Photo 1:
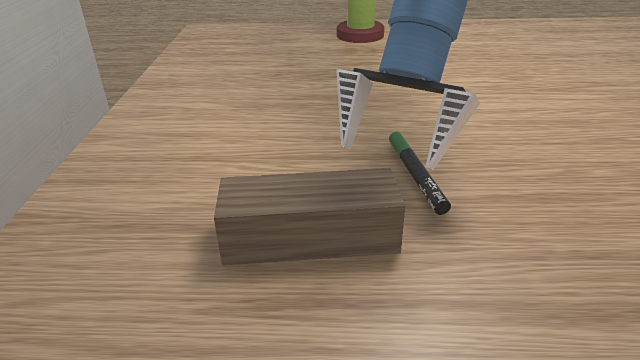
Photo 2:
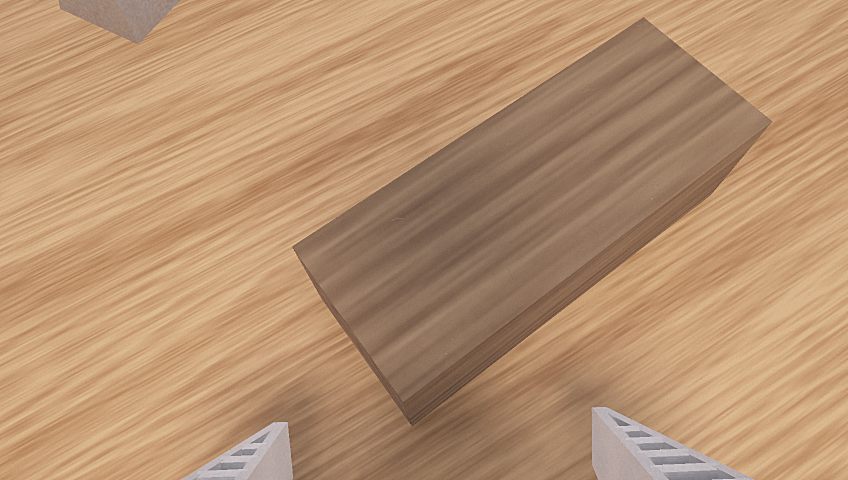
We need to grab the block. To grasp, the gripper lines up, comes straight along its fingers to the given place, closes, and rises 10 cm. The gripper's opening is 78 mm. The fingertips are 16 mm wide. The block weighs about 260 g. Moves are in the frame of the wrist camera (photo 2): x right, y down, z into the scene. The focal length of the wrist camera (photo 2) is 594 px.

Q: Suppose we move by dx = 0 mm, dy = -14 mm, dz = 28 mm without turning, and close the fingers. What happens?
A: It slips out as the fingers close.

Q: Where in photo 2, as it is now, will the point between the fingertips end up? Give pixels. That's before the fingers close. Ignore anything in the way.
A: (437, 364)

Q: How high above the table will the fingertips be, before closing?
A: 32 mm
